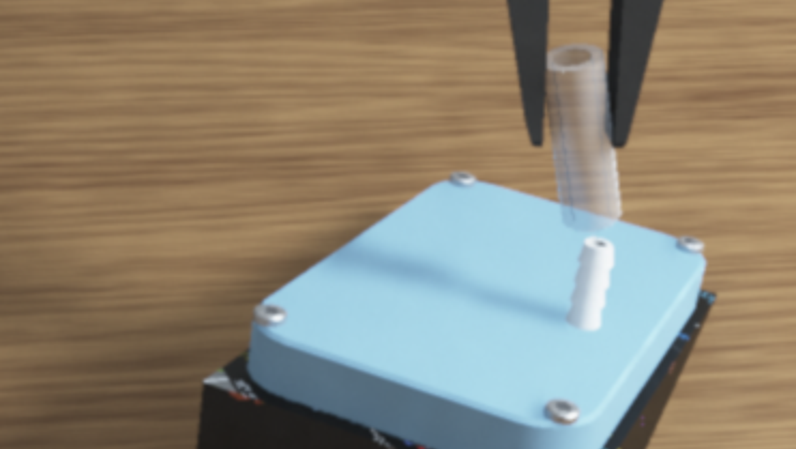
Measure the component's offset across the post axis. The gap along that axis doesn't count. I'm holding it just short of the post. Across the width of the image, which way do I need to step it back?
To the right.
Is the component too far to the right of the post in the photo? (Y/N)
N
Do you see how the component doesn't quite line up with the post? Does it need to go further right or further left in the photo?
It needs to go further right.
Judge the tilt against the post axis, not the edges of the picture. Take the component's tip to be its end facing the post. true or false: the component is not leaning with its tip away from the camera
false
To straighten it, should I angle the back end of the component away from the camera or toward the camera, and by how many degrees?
Away from the camera, 12 degrees
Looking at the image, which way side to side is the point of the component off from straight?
Right
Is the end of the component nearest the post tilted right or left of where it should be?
right
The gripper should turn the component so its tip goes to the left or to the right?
So the tip goes to the left.
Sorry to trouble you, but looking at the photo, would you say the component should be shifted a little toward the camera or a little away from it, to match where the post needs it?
toward
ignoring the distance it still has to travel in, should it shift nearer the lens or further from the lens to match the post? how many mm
nearer the lens, 3.9 mm
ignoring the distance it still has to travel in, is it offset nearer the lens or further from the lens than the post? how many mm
further from the lens, 3.9 mm
